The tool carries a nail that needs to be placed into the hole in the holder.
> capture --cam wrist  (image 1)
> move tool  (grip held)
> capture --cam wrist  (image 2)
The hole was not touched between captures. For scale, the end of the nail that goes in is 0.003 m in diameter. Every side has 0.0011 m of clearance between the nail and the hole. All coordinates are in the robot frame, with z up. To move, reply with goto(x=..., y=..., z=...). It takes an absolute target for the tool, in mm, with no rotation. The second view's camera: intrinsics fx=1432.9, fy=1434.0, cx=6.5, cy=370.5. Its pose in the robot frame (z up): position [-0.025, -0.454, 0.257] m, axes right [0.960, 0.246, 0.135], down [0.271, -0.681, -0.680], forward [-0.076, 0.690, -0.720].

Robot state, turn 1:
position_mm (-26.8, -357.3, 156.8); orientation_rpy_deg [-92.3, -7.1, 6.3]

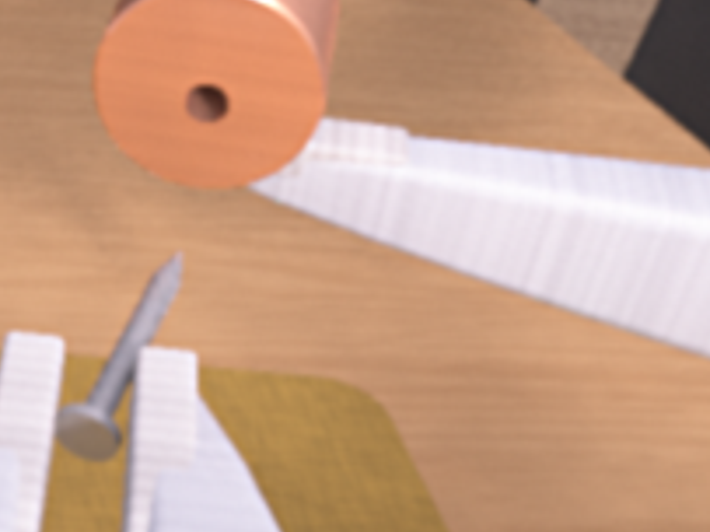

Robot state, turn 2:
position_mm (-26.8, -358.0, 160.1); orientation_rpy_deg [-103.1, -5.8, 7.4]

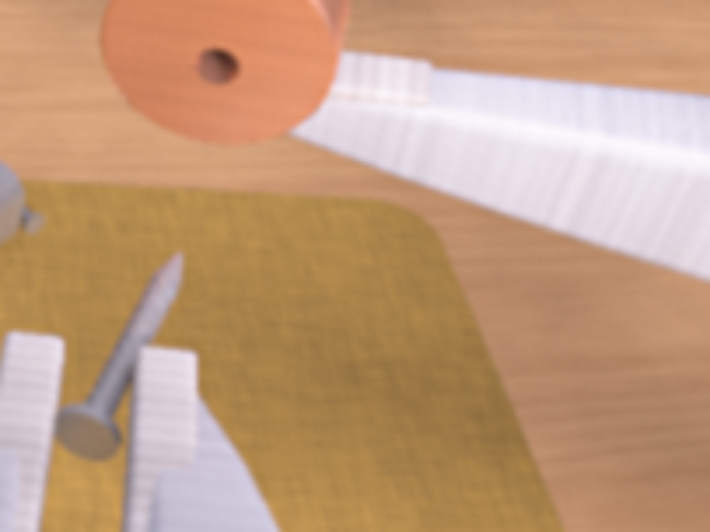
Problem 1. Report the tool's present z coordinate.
160.1 mm
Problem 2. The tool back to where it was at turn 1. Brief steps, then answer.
Now at (-26.8, -358.0, 160.1)
Move by (0.0, 0.7, -3.3)
x: -26.8 + 0.0 = -26.8
y: -358.0 + 0.7 = -357.3
z: 160.1 - 3.3 = 156.8
Answer: goto(x=-26.8, y=-357.3, z=156.8)
